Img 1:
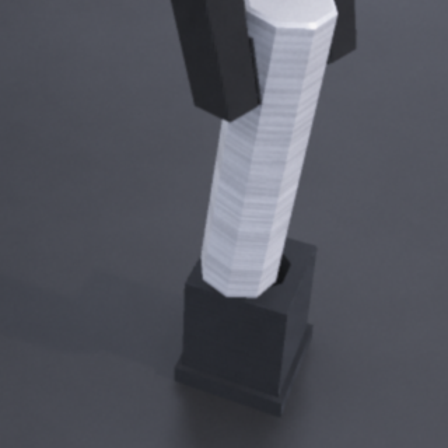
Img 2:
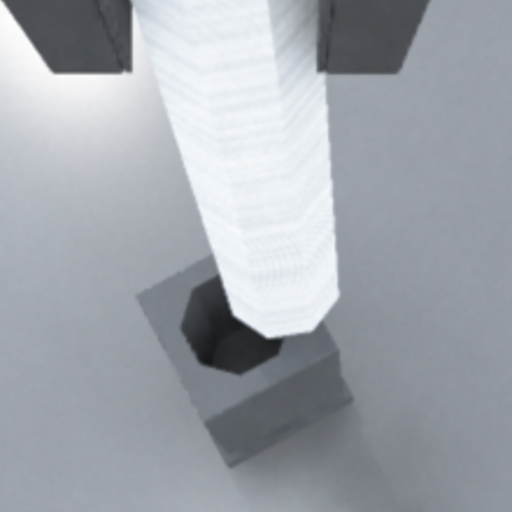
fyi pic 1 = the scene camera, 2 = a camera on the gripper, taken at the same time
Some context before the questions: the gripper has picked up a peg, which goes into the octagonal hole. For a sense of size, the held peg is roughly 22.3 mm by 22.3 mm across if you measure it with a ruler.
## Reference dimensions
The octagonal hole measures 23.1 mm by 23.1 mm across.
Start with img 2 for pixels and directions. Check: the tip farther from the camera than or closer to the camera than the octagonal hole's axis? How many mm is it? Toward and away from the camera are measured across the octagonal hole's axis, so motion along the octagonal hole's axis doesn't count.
Farther, 1 mm

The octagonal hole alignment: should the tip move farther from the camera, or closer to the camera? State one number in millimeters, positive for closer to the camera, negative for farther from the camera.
1

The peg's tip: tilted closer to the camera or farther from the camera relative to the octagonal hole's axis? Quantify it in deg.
Closer, 5.9°

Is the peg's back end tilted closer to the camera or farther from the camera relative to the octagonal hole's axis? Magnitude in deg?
Farther, 5.9°

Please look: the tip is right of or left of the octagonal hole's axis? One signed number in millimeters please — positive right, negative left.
12

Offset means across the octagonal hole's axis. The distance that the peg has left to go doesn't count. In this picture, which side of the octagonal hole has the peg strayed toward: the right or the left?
It has strayed toward the right.
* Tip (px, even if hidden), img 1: (237, 270)
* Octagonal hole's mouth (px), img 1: (252, 263)
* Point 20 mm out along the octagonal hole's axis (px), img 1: (256, 216)
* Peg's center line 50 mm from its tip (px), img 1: (260, 152)
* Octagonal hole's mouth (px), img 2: (235, 321)
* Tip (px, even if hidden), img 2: (283, 288)
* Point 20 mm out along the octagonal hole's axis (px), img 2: (221, 288)
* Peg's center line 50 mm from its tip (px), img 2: (255, 143)
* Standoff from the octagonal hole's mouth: 7 mm
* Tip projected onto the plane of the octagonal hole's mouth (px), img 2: (286, 299)
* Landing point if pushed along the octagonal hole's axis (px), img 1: (236, 286)

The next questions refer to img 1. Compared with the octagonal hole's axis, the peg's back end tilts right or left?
Right

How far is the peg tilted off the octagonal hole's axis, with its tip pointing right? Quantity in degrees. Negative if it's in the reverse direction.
-4.6
